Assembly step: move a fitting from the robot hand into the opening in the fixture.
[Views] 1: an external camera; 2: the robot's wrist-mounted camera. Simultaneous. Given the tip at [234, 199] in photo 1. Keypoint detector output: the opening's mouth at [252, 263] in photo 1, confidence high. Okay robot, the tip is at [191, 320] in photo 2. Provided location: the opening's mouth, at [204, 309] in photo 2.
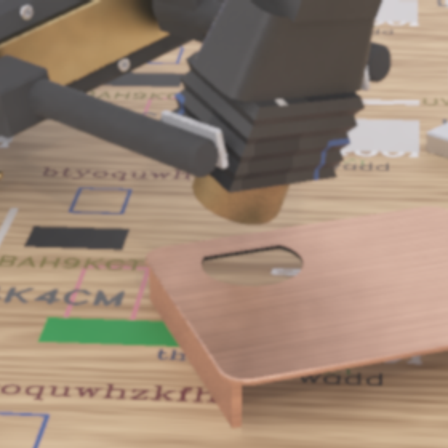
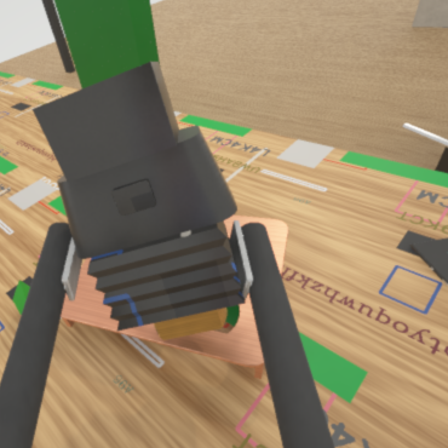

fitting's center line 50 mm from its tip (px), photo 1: [283, 63]
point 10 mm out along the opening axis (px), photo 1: [252, 234]
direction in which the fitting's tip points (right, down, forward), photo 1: [-0.29, 0.75, 0.60]
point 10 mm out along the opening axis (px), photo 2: [202, 296]
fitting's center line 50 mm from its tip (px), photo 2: [151, 214]
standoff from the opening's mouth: 15.4 mm
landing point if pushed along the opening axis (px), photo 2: [195, 339]
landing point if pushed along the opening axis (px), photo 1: [235, 242]
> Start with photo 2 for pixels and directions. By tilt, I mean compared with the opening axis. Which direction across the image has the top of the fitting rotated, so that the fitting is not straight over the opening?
Left
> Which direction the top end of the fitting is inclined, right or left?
It is inclined to the left.
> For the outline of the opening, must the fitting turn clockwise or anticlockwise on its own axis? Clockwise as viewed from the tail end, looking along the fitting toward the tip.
clockwise
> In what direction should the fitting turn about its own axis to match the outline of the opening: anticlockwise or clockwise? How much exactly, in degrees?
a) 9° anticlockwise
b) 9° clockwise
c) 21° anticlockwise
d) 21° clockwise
d
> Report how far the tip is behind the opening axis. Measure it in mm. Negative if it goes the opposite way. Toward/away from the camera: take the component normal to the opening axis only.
-15.2
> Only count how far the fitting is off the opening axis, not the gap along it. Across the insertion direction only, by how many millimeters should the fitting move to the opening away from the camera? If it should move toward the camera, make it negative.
+15.2 mm
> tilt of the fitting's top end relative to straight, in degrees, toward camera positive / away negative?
-17°
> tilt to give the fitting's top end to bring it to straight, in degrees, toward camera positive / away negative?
+17°
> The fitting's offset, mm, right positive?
-6.3 mm
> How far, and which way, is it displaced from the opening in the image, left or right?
6.3 mm left
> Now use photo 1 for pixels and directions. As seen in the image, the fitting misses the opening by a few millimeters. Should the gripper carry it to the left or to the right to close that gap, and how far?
To the right, 5.5 mm
